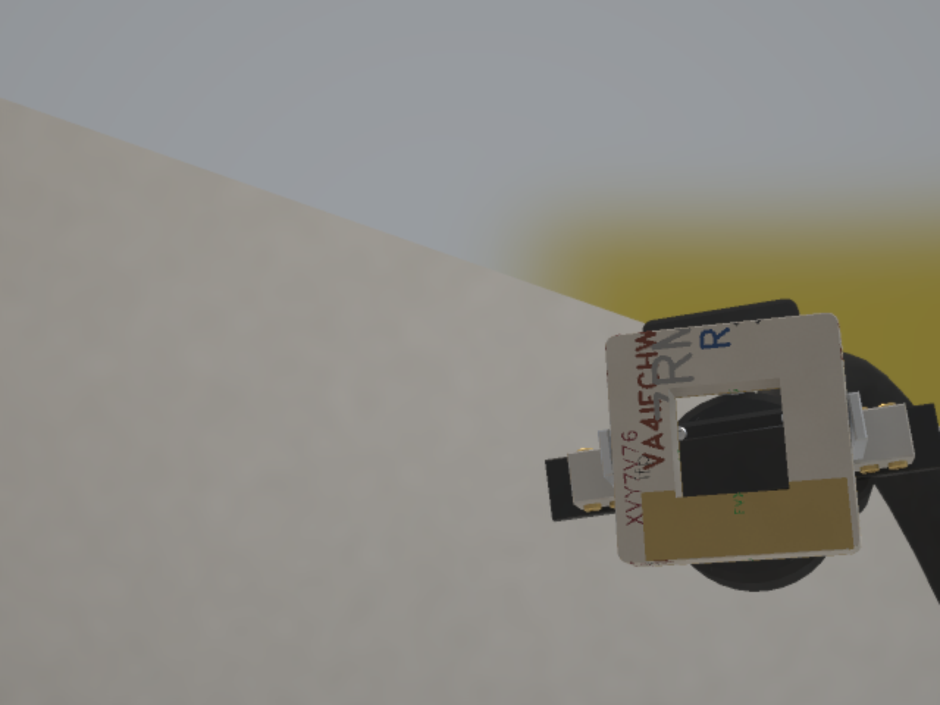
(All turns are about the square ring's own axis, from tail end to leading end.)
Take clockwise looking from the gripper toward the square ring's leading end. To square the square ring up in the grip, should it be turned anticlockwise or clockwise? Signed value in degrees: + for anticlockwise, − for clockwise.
-4
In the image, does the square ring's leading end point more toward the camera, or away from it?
toward
